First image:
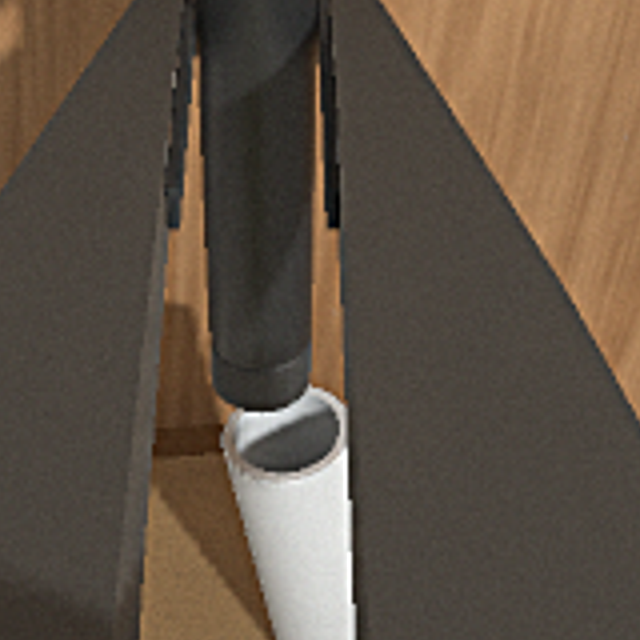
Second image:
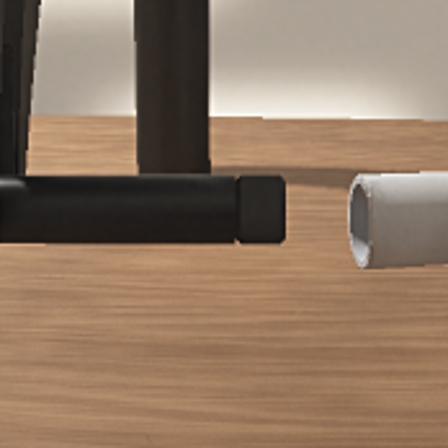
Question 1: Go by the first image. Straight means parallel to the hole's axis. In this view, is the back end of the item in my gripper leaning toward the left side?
No
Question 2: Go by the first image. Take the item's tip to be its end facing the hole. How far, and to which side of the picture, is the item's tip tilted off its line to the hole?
8° to the left
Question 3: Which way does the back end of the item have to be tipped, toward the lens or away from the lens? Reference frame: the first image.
Away from the lens
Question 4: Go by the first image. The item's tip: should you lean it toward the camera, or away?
toward
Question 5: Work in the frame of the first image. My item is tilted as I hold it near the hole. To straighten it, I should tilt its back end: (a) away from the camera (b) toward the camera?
a
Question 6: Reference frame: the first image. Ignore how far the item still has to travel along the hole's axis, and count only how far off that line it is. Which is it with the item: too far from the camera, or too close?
Too close to the camera, 4 mm.
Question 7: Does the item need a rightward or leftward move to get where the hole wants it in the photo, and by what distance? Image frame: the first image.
Rightward, 2 mm
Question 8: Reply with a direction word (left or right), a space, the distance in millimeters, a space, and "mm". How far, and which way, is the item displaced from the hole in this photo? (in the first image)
left 2 mm
